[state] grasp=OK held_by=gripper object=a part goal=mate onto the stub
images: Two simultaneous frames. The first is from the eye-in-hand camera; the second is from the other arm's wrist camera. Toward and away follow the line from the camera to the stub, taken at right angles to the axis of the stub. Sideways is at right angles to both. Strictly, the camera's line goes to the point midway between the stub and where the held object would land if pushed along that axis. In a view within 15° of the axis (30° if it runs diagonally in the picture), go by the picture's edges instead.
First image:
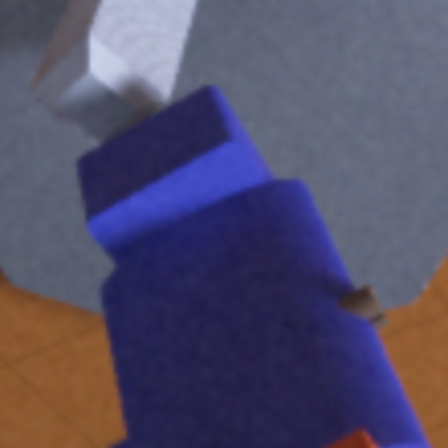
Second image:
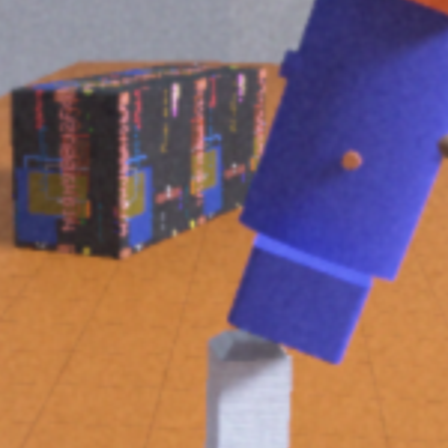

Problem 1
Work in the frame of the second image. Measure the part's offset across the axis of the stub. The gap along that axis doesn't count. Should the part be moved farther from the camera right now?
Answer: Yes
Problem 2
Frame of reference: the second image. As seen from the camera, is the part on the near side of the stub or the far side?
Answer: near
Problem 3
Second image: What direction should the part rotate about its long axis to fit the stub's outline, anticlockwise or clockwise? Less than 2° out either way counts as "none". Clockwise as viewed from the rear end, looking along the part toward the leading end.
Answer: anticlockwise
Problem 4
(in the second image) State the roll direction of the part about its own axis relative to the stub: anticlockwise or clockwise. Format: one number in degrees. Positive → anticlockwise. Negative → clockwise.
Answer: -19
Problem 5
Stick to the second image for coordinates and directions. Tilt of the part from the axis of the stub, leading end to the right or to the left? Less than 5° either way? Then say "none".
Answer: left
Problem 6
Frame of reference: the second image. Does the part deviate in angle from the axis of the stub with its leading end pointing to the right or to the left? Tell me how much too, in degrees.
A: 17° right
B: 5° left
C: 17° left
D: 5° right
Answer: C
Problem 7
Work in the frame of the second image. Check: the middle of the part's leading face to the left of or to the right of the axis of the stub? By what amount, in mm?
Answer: right, 5.0 mm
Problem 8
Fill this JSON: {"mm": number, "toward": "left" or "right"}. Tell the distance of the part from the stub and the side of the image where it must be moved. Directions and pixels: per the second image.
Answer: {"mm": 5.0, "toward": "left"}
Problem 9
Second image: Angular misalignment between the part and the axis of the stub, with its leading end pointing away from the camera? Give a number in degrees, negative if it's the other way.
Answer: 5
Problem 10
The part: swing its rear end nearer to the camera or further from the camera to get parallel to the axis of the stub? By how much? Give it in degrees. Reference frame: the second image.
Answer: further, 5°
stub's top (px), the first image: (94, 107)
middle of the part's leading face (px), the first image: (182, 178)
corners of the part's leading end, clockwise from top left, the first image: (70, 159), (213, 78), (286, 195), (155, 268)
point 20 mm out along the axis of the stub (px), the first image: (46, 239)
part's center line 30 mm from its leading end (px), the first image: (247, 381)
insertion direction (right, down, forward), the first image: [0.02, -0.68, 0.73]
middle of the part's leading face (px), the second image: (287, 325)
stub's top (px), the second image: (249, 335)
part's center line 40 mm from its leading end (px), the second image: (397, 31)
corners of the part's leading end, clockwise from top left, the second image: (240, 286), (345, 326), (339, 367), (224, 324)
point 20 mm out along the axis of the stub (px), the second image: (253, 190)
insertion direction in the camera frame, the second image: [0.01, 0.91, 0.41]
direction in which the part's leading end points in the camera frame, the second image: [-0.27, 0.81, 0.51]
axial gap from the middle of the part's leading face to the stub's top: 4.2 mm
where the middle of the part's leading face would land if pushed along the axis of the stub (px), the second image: (286, 356)
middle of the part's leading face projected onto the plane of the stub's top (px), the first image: (188, 153)
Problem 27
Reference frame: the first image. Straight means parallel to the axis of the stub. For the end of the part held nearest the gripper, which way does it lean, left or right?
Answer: right
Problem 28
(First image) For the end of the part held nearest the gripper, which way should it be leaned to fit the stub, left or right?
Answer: left
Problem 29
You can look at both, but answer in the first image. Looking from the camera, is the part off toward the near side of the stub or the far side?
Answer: Far side
